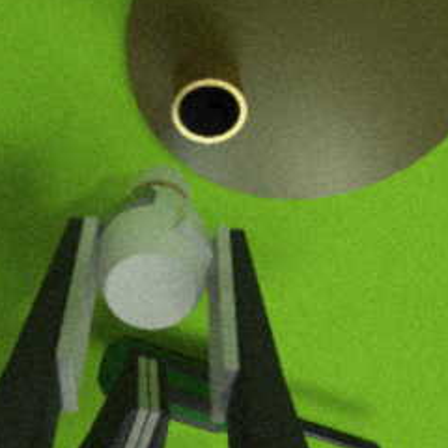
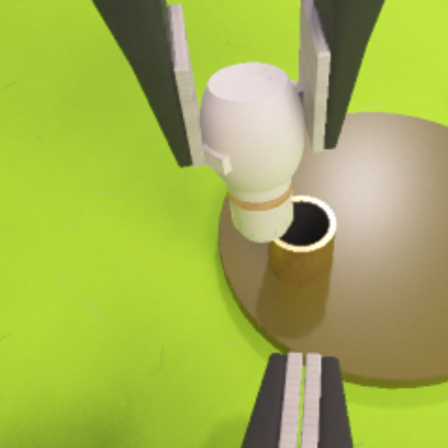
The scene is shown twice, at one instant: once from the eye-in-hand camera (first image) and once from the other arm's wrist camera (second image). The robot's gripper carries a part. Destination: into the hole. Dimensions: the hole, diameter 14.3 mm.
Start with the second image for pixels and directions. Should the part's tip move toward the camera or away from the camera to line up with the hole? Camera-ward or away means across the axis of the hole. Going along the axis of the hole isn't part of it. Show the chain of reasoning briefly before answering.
The second image: tip at [264, 226], hole at [301, 222]
The first image: tip at [160, 186], hole at [209, 112]
Let g be the gap along the axis, d the offset away from the second image's camera, and s the offset to the right in the second image
s ≈ -9.0 mm
In the second image it looks -0.8 mm out along the axis: 0.61 g + 0.79 d + 0.04 s = -0.8
In the first image it looks 16.4 mm out along the axis: 0.53 g - 0.81 d + 0.24 s = 16.4
Solving: g = 15.7 mm, d = -12.7 mm
Final answer: Away
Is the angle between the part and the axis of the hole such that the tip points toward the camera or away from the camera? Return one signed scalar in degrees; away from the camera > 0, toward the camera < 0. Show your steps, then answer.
If it were straight, the part would be seen about 37° from end-on
It's seen about 49° from end-on
Its tail end leans 49 - 37 = 12° away from the camera, so its tip points toward the camera
Final answer: -12
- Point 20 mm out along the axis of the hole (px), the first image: [212, 161]
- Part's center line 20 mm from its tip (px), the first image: [155, 234]
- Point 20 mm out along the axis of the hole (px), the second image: [301, 171]
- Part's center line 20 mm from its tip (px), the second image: [256, 154]
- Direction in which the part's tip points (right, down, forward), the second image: [0.03, 0.77, 0.64]
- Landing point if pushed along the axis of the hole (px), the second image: [266, 264]
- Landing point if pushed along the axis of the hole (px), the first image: [163, 146]
